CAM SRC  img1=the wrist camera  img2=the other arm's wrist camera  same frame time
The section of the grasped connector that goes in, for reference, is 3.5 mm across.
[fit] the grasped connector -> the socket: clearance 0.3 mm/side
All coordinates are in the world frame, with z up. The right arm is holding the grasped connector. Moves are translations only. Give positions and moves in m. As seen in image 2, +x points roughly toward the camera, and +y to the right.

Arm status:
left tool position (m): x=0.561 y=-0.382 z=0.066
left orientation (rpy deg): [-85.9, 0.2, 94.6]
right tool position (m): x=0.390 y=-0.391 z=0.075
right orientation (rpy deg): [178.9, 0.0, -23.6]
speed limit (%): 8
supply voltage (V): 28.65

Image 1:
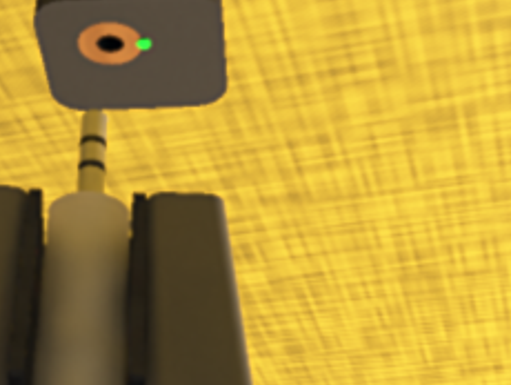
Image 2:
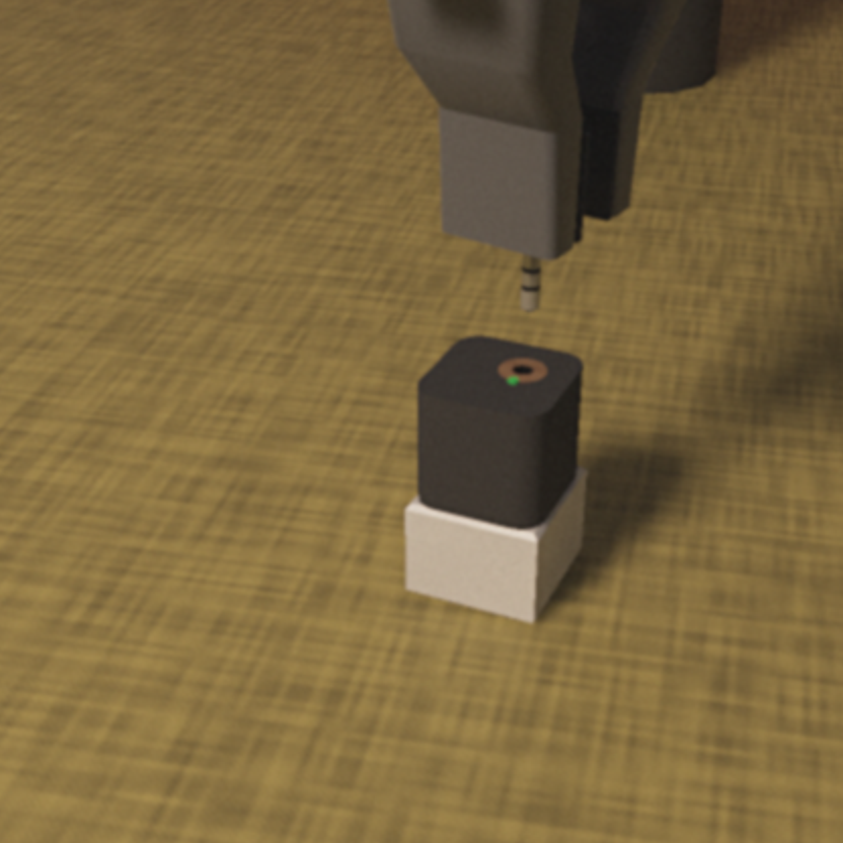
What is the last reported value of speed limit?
8%

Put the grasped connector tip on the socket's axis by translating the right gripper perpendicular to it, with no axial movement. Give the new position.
x=0.391 y=-0.392 z=0.075

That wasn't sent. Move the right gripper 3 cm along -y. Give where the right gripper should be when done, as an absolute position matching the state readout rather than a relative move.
x=0.390 y=-0.421 z=0.075
